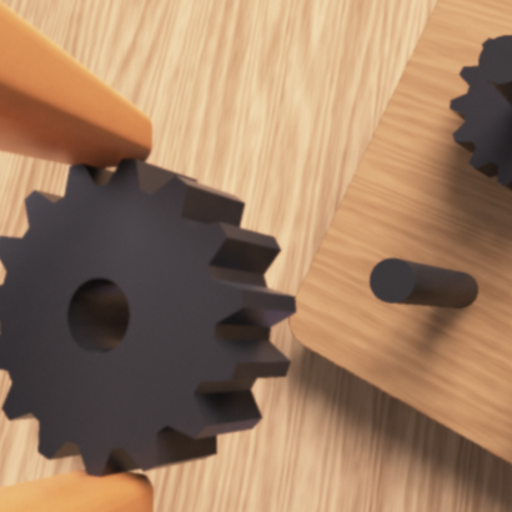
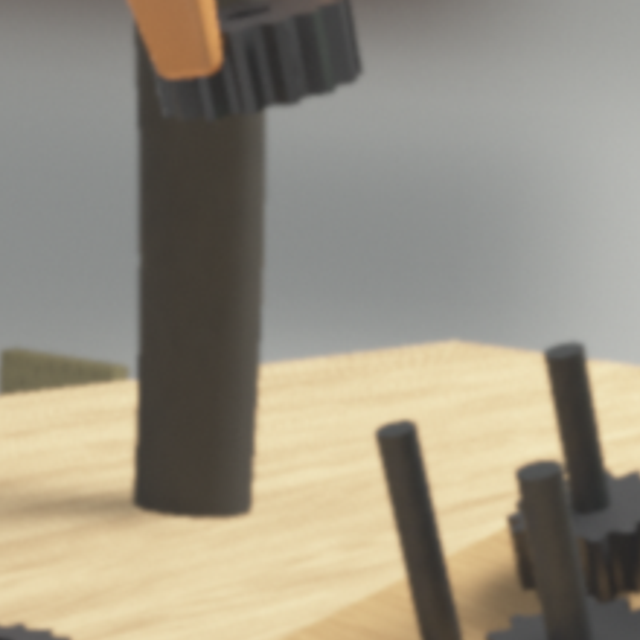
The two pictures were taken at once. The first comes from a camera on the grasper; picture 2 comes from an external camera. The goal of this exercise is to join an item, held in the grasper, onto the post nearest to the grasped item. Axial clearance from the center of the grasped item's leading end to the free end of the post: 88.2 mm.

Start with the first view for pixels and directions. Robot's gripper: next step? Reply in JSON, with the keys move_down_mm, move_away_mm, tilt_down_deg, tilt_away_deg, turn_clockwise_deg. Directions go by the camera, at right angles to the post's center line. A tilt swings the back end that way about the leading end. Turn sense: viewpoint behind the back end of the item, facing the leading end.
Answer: {"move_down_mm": -11.0, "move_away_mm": -8.3, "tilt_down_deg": 1, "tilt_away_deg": 1, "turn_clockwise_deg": 0}
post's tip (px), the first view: (391, 280)
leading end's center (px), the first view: (161, 319)
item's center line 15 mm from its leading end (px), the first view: (109, 316)
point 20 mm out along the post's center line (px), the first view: (362, 276)
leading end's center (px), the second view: (263, 93)
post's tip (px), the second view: (395, 428)
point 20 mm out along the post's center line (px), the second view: (378, 352)
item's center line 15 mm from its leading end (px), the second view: (249, 27)
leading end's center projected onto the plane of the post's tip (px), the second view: (344, 445)
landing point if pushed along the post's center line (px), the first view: (354, 322)

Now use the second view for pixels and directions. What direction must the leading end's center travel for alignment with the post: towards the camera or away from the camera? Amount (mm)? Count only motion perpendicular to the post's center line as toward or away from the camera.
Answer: away, 4.0 mm

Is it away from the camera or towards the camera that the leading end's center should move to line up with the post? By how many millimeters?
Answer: away, 4.0 mm
